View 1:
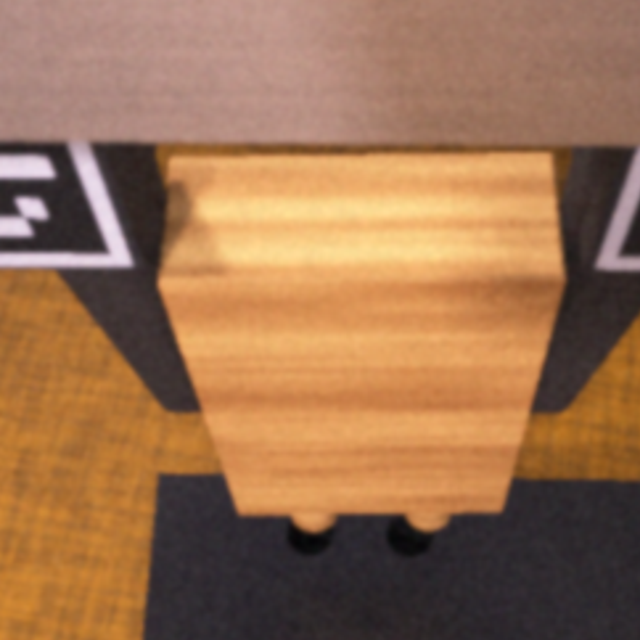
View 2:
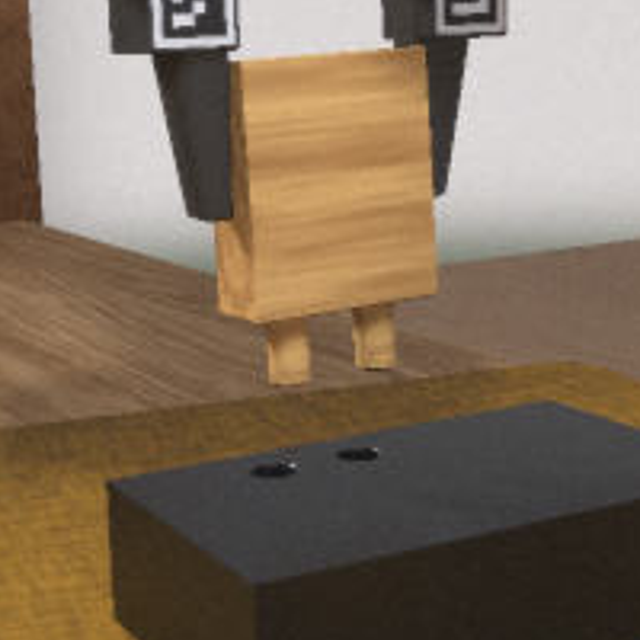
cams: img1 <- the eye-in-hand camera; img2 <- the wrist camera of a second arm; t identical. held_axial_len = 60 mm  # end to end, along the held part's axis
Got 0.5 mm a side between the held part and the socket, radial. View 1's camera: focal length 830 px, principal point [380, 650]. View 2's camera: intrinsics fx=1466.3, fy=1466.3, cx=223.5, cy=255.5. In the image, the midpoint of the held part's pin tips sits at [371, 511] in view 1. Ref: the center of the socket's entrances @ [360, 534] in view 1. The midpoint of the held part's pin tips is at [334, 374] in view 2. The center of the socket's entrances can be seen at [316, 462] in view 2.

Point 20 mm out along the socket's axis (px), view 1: [359, 481]
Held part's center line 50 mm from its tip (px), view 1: [364, 289]
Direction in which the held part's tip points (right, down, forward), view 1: [0.01, 0.32, 0.95]
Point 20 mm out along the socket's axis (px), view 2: [313, 360]
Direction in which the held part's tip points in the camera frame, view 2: [0.07, 0.99, 0.14]
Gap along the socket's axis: 18 mm
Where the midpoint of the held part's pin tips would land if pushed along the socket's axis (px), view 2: [337, 466]
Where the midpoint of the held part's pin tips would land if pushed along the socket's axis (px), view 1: [371, 555]

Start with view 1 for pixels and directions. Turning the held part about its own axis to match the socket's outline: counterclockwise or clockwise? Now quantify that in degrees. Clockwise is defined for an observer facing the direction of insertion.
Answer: Clockwise, 1 degree

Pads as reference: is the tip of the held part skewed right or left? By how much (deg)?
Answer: Right, 1 degree

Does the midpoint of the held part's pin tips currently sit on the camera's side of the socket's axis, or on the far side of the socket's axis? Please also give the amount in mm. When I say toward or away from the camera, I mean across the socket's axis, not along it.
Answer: Camera's side, 4 mm

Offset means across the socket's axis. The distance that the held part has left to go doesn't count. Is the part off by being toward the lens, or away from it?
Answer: Toward the lens, 4 mm.

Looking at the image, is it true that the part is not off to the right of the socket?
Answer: No

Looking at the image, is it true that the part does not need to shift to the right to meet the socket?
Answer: Yes

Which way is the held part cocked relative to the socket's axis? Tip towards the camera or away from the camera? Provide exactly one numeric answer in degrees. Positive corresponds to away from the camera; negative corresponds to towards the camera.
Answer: -1

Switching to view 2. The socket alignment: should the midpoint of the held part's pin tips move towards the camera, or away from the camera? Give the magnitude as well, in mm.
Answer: Away, 3 mm

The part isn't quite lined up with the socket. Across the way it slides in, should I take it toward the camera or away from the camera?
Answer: away
